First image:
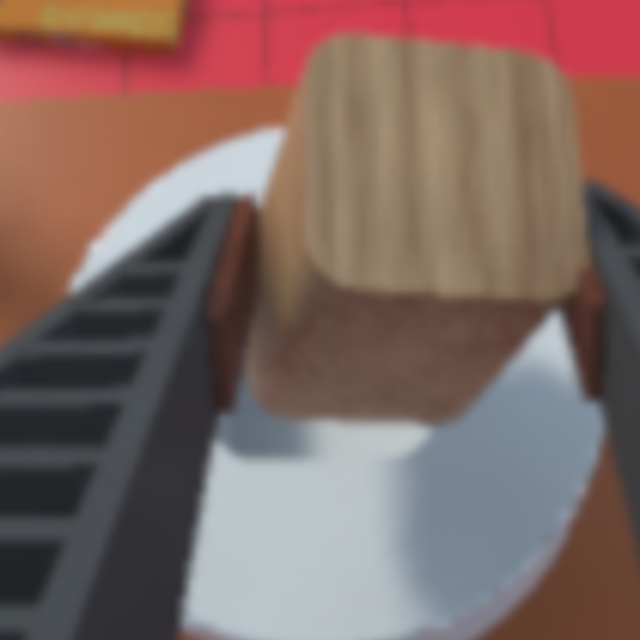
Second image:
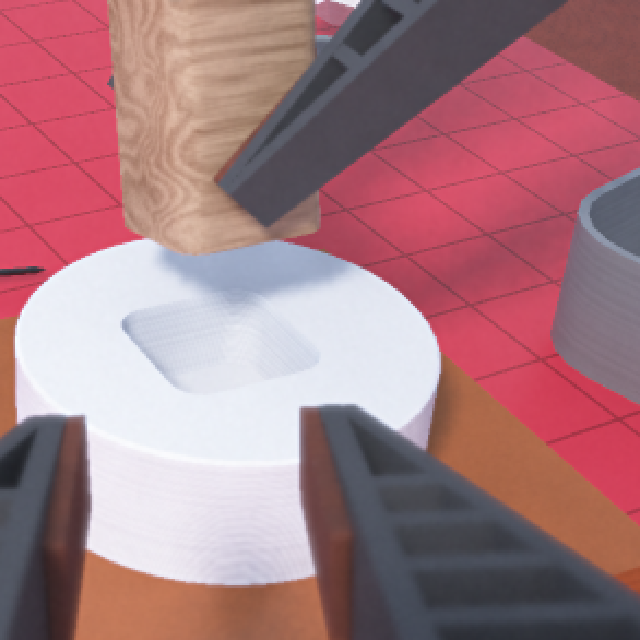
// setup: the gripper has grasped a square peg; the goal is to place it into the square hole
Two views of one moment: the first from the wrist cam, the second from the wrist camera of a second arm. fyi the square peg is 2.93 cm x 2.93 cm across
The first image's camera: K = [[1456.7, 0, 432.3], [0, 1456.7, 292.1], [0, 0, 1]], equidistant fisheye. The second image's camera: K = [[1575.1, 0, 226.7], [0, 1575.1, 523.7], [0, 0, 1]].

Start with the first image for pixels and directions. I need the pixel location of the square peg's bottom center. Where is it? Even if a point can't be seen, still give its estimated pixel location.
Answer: [361, 314]
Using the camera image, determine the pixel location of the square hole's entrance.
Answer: [321, 354]
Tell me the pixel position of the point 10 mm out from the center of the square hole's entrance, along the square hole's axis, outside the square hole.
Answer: [317, 328]
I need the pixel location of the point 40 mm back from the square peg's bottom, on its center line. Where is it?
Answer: [440, 173]
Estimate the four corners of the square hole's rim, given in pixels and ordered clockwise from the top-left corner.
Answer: [215, 258], [426, 251], [435, 455], [212, 462]
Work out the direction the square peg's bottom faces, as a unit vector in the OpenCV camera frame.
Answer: [-0.25, 0.38, 0.89]
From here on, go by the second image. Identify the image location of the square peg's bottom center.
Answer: [220, 225]
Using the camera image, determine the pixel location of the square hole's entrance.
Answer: [219, 339]
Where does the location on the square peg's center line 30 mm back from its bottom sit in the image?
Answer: [212, 58]
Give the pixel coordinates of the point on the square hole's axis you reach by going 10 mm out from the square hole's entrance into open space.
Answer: [223, 293]
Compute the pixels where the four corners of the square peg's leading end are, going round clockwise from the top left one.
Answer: [114, 222], [250, 196], [331, 229], [187, 258]
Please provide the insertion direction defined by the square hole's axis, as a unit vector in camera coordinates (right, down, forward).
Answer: [-0.07, 0.78, 0.63]
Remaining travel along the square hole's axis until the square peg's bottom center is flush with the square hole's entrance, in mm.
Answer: 20 mm
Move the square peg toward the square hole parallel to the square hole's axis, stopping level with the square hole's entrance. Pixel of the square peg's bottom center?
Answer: [214, 320]
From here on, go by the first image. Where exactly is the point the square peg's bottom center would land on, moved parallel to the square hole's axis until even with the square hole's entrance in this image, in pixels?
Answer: [367, 367]
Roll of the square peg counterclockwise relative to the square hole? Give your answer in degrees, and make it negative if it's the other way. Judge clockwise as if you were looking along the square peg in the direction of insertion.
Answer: 0
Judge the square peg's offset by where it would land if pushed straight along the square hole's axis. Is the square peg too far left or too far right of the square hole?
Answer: right
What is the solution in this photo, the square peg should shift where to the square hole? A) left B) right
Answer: A
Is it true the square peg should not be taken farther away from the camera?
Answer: No
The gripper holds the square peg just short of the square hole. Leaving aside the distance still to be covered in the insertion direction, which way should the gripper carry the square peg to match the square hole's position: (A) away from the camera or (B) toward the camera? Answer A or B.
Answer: A
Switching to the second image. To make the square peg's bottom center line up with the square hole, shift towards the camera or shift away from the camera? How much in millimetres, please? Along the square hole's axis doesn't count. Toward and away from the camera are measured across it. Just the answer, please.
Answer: towards, 7 mm
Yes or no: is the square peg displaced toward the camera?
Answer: No
